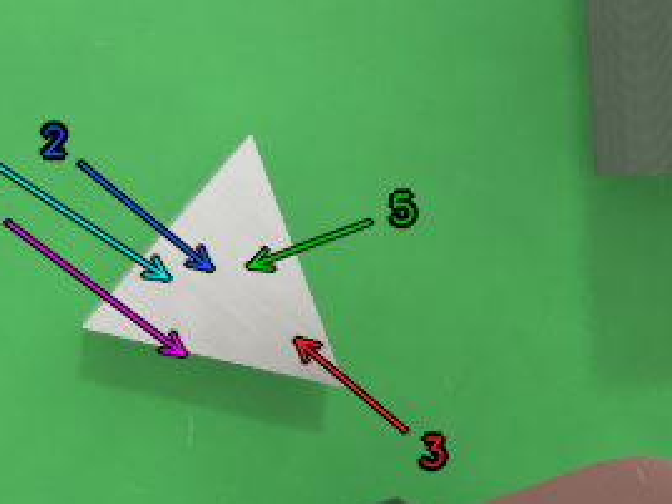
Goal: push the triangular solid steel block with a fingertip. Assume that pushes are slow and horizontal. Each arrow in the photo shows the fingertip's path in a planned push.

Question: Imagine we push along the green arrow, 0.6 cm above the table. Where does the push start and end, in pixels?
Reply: From (369, 221) to (250, 266)

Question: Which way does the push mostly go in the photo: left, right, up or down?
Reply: left

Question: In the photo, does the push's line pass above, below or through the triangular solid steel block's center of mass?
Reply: Through it

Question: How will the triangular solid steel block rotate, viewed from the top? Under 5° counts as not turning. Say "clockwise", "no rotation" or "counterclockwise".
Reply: no rotation
